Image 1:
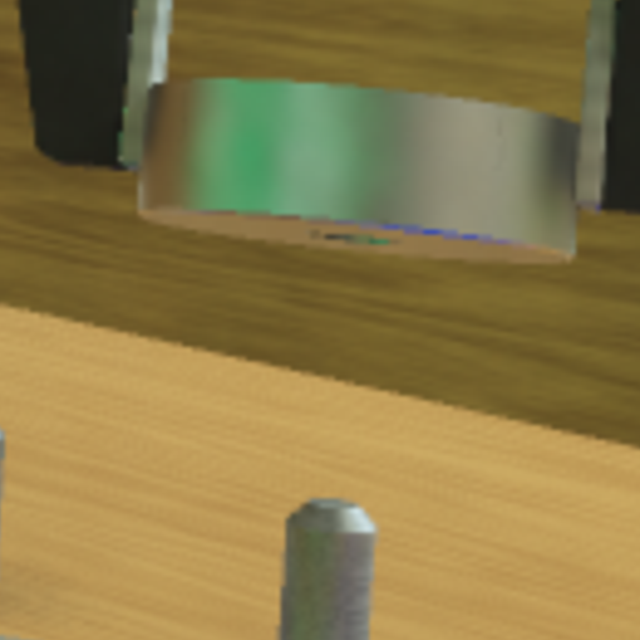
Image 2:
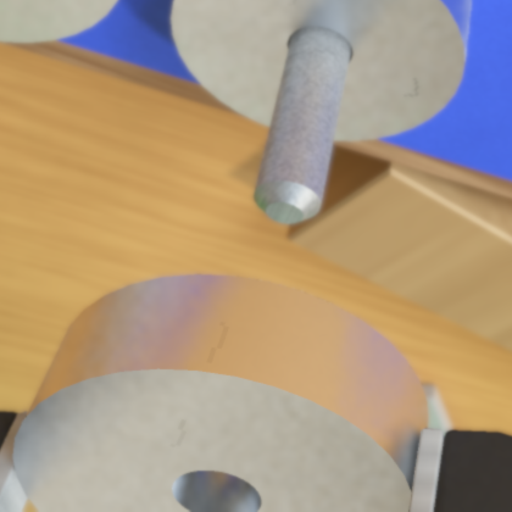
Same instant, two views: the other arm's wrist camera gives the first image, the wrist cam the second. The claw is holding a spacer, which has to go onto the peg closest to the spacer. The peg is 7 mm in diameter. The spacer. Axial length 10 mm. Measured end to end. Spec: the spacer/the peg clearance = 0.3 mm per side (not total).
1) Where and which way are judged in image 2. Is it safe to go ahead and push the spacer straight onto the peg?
Not yet. Swing the spacer's rear end 4 degrees to the right and 10 degrees further from the camera, pivoting on its leading end. Then guide it straight on.
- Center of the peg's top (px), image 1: (332, 503)
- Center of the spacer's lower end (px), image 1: (352, 238)
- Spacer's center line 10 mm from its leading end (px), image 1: (364, 111)
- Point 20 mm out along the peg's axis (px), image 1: (349, 249)
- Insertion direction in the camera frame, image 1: [-0.06, 1.00, 0.05]
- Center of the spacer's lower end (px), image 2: (246, 399)
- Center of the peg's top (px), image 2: (284, 213)
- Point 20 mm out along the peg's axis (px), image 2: (245, 390)
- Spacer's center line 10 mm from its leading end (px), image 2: (217, 494)
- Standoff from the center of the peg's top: 21 mm
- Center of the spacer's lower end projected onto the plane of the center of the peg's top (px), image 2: (286, 213)
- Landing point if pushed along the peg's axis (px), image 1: (335, 503)
